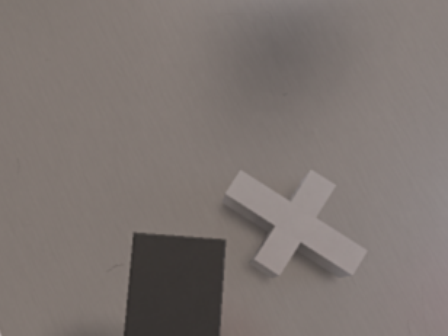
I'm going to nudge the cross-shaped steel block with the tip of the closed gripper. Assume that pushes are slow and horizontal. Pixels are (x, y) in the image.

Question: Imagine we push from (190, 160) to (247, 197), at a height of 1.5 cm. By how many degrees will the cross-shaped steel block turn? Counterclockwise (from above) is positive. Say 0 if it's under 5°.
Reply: 0

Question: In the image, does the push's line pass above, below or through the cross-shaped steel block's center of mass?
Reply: Through it

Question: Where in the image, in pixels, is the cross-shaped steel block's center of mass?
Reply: (291, 225)

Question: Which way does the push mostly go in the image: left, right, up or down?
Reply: right
